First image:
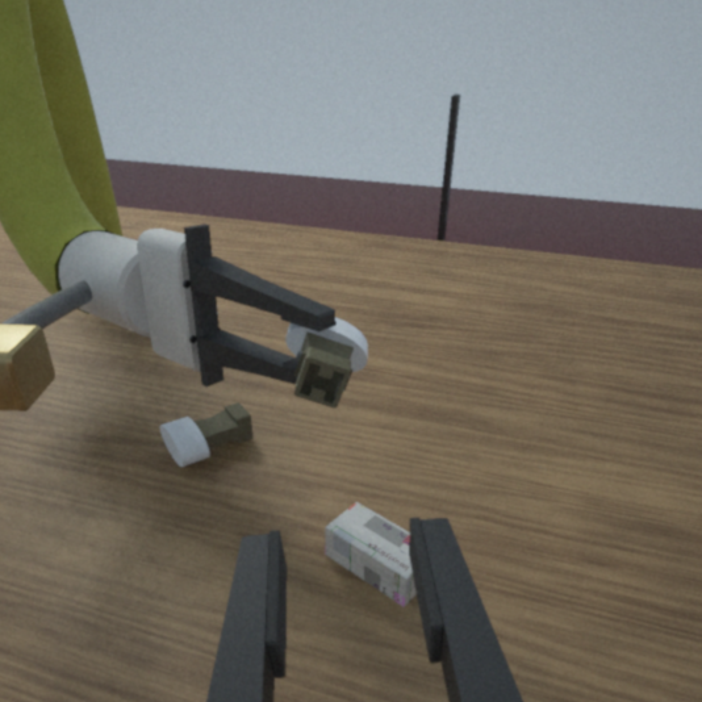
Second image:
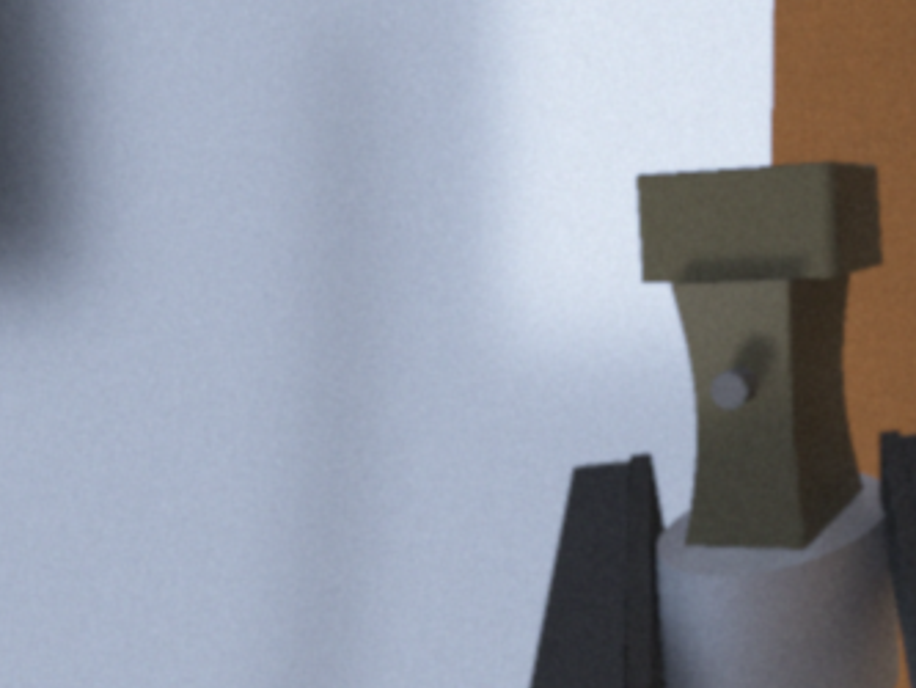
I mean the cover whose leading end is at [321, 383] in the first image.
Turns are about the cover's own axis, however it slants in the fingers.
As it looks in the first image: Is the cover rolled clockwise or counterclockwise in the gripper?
Clockwise
